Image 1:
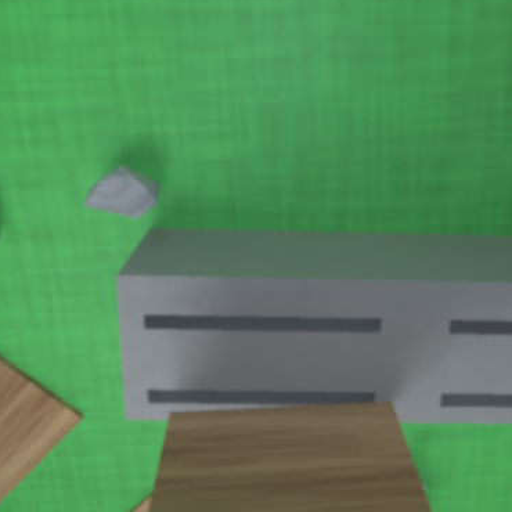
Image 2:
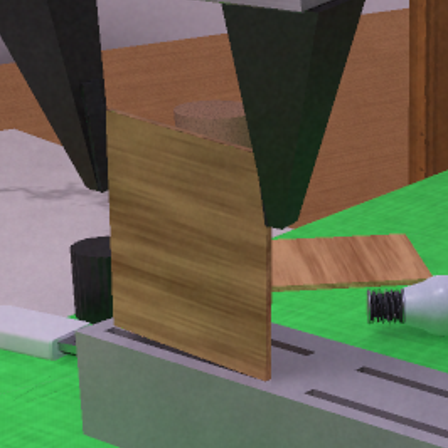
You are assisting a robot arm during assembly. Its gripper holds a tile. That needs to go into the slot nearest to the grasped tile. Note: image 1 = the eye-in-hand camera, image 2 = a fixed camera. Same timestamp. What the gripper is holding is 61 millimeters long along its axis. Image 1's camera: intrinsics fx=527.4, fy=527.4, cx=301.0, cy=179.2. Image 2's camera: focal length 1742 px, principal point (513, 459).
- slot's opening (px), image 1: (262, 397)
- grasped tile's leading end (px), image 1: (282, 409)
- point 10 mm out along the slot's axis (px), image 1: (260, 426)
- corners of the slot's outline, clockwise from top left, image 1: (147, 389), (375, 392), (374, 405), (148, 403)
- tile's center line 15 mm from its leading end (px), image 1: (286, 457)
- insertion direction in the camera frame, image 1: [-0.03, -0.26, 0.96]
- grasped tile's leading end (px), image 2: (190, 352)
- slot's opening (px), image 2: (181, 351)
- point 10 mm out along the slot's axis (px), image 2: (180, 316)
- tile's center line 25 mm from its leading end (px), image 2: (188, 264)
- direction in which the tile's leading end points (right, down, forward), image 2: [-0.07, 0.89, 0.45]
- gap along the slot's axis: 1.8 mm
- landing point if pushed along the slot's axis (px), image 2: (190, 358)
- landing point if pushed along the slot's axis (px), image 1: (282, 405)

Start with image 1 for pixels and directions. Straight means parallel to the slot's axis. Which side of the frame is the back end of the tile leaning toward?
Right

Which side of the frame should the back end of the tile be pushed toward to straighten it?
Left

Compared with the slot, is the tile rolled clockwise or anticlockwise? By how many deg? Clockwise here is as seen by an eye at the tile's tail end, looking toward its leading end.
1.2 degrees anticlockwise

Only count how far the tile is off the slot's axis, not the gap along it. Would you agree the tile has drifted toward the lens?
No

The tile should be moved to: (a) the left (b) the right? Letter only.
a

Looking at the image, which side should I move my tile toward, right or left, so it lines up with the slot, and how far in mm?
Left, 5.3 mm

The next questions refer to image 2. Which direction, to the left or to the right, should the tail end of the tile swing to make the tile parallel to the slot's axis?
left

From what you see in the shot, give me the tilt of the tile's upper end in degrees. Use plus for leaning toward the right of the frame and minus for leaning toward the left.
1.8°

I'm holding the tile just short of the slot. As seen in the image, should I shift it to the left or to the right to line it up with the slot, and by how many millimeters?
To the left, 2.2 mm
